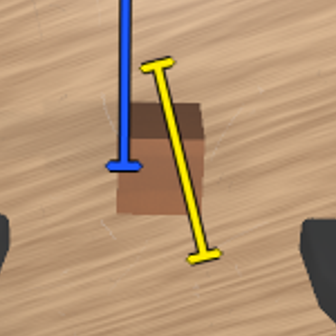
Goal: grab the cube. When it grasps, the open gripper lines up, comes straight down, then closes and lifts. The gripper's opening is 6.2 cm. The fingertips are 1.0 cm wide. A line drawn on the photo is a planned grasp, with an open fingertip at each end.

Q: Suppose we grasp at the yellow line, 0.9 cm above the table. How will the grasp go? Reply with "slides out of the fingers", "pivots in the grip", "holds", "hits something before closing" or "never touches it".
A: holds
